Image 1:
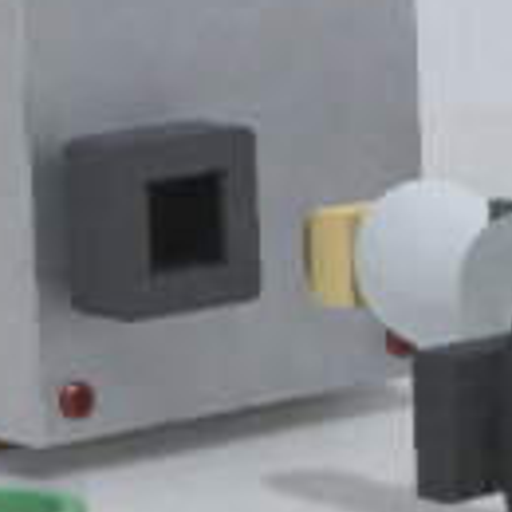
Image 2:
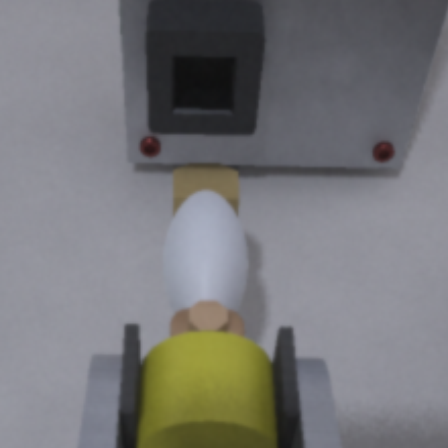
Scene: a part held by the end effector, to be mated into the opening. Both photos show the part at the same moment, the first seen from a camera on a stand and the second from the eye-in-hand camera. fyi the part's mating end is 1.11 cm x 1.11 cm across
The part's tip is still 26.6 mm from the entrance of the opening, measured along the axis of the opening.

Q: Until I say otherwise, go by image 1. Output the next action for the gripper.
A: It's lined up and straight, so push it straight in.
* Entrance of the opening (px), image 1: (188, 223)
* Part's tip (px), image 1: (320, 245)
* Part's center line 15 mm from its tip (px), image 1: (399, 258)
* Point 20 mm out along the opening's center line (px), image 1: (286, 240)
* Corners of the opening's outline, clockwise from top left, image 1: (150, 185), (222, 173), (225, 262), (154, 274)
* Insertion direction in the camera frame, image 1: [-0.61, -0.08, 0.79]
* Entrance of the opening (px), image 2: (203, 86)
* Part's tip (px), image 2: (204, 175)
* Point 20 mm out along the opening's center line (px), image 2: (204, 151)
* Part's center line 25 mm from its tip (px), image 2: (205, 276)
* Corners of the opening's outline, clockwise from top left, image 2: (175, 58), (234, 60), (230, 112), (175, 110)
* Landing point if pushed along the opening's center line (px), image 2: (204, 86)
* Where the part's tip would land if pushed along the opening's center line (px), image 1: (188, 223)
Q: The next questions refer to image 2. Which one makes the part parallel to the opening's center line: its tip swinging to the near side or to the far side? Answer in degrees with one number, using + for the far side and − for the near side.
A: 0
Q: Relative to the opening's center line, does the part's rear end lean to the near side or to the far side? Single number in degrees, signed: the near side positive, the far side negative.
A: 0
